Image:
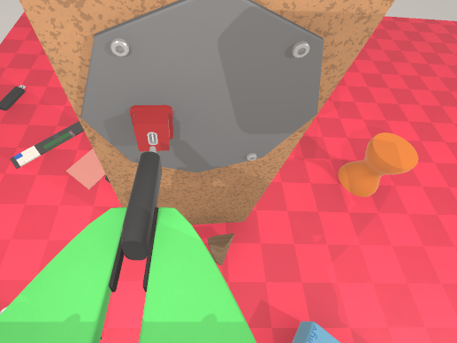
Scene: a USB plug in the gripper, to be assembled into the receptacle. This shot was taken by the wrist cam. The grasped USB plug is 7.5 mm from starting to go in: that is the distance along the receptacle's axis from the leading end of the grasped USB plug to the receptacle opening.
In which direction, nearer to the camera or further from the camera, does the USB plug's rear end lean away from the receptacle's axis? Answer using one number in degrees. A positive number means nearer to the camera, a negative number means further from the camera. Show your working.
If it were straight, the USB plug would be seen about 57° from end-on
It's seen about 43° from end-on
Its rear end leans 57 - 43 = 14° nearer to the camera, so its leading end points further from the camera
Final answer: +14
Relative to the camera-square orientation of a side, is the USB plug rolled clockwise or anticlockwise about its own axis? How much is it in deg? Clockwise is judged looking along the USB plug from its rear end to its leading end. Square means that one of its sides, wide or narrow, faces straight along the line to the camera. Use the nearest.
anticlockwise, 15 degrees
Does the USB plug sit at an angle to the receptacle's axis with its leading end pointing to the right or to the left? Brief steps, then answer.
Leading end at (153, 152)
30 mm back along its center line: (142, 208)
If it were straight, that would be at (152, 218)
The difference has a component of 9.5 px to the left
At about 2.73 px/mm, that's 9.5 / 2.73 = 3.5 mm
Its rear end leans asin(3.5 / 30) = 7° that way, so its leading end points to the right
Final answer: right
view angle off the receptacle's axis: 54 degrees
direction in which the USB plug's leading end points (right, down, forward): [0.00, -0.66, 0.76]
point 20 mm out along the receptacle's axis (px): (151, 177)
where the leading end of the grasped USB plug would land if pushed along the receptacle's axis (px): (154, 139)
